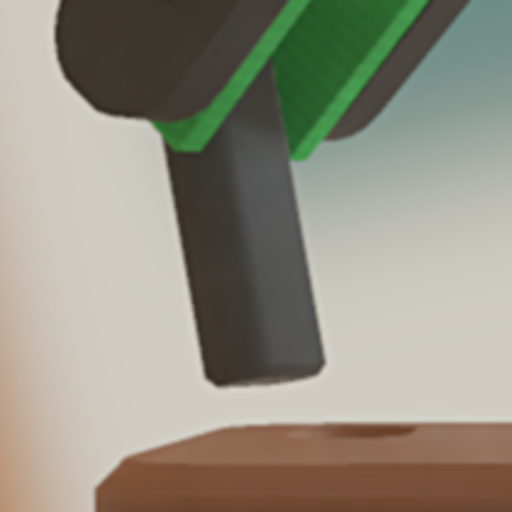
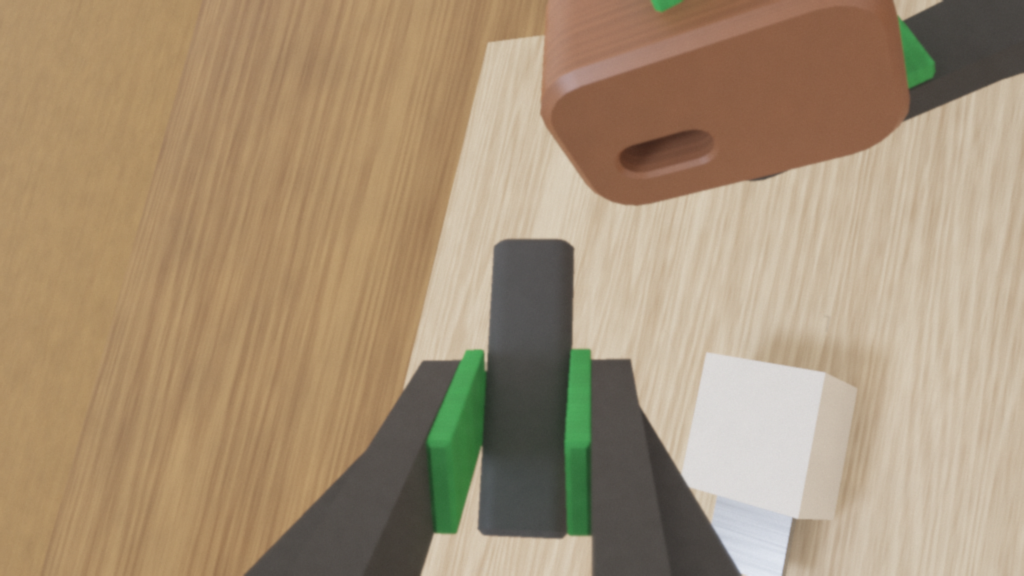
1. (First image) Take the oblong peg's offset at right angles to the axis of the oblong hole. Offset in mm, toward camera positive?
-21 mm
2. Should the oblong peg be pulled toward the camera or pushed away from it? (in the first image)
pulled
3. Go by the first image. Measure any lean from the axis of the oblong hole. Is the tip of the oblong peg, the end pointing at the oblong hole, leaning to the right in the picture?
Yes
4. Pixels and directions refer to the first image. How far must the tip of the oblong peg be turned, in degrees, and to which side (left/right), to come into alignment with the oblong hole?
10 degrees, left
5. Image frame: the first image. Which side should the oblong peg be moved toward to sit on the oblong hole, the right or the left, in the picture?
right
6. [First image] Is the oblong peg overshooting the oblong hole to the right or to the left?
left
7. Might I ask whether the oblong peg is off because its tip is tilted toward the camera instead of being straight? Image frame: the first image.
Yes
